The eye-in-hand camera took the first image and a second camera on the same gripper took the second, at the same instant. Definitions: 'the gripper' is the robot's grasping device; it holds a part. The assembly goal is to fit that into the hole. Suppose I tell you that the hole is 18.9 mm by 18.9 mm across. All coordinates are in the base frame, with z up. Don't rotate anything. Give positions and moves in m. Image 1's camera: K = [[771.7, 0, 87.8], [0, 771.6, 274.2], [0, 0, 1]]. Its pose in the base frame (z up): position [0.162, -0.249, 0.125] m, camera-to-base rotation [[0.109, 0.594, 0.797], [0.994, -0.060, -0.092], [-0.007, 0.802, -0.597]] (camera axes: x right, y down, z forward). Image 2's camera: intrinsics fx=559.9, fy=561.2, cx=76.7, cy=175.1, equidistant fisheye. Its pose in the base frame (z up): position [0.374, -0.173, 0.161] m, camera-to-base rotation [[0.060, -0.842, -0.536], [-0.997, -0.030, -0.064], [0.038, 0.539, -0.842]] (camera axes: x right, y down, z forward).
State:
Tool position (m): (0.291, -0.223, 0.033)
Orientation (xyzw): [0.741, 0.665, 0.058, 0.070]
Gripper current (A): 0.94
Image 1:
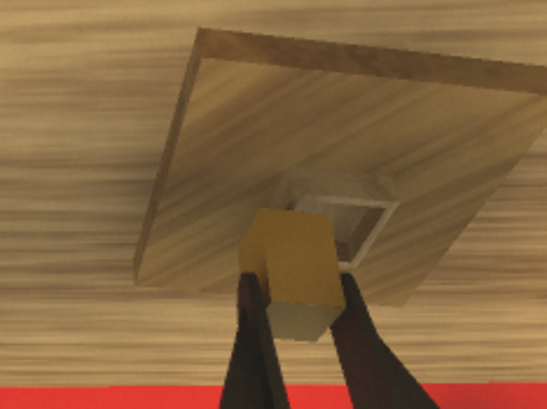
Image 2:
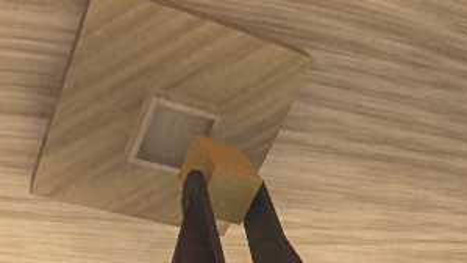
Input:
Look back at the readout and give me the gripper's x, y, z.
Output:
(0.291, -0.223, 0.033)
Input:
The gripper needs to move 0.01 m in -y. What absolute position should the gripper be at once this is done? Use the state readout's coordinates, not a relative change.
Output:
(0.291, -0.233, 0.033)
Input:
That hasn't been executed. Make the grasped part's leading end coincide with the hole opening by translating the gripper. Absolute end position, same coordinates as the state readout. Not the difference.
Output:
(0.296, -0.213, 0.030)
